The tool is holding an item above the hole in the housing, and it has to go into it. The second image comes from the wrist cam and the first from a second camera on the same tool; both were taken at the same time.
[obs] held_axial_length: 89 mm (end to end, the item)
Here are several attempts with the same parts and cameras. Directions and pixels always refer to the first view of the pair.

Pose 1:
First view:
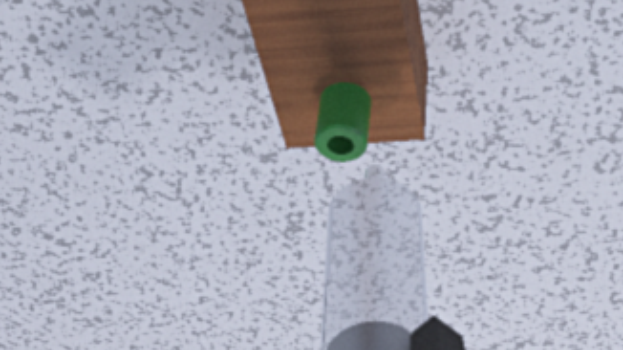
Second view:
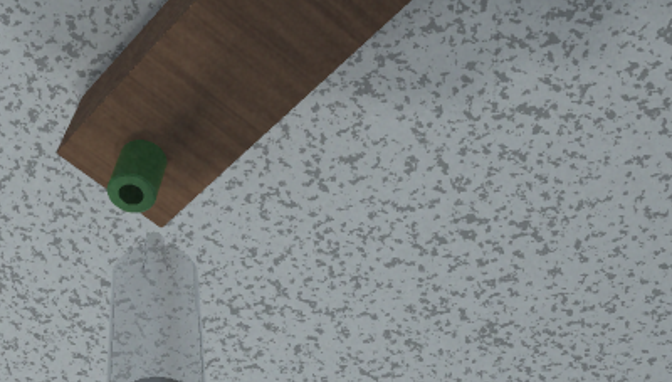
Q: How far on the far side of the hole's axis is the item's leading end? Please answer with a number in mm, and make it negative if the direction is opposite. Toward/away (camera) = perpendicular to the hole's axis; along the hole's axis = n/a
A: -3
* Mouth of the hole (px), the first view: (340, 145)
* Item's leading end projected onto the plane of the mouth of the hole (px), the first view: (378, 138)

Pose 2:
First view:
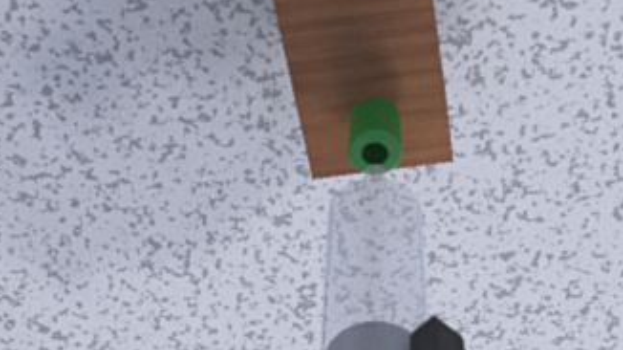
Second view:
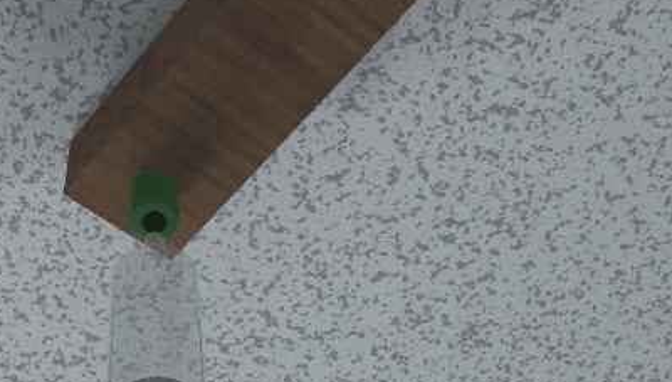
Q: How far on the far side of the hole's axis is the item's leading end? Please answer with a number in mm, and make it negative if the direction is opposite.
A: 0
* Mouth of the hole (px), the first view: (374, 154)
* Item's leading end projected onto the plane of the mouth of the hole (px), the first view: (374, 154)
